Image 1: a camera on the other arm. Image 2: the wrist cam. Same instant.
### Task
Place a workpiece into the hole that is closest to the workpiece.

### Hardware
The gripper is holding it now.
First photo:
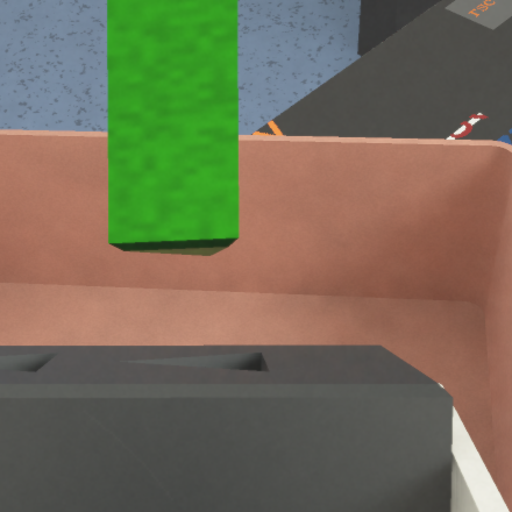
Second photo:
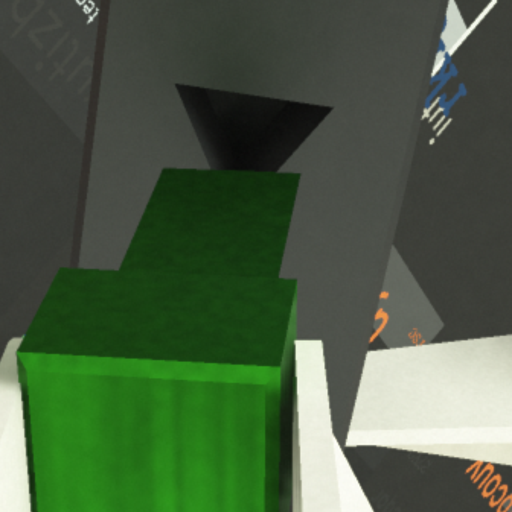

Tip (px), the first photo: (187, 251)
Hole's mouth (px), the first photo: (216, 361)
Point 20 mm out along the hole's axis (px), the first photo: (216, 175)
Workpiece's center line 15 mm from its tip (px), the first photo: (186, 113)
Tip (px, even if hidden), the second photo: (232, 204)
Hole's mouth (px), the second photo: (246, 138)
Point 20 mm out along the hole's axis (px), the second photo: (244, 210)
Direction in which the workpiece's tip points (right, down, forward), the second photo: [0.15, -0.46, 0.87]
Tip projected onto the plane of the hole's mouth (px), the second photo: (234, 162)
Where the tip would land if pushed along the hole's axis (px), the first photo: (187, 360)
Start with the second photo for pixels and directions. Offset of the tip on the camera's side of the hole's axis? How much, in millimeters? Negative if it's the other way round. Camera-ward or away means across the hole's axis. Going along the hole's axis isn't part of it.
-3.0
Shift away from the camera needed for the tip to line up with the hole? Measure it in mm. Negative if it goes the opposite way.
-3.0
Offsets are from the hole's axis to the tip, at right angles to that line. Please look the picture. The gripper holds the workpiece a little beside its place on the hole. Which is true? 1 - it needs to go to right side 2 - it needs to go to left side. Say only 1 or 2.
1
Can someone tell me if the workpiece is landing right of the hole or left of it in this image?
It's landing left of it.
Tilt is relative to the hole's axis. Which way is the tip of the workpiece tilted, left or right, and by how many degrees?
Right, 6 degrees
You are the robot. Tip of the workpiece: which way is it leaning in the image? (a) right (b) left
a
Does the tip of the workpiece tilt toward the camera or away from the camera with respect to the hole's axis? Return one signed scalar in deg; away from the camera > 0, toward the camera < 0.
0
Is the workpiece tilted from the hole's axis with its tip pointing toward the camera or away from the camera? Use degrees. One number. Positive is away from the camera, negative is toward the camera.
0
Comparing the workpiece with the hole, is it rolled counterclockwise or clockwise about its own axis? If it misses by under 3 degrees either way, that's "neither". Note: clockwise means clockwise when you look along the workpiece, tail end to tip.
Counterclockwise
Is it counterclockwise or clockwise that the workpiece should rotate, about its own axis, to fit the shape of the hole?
Clockwise
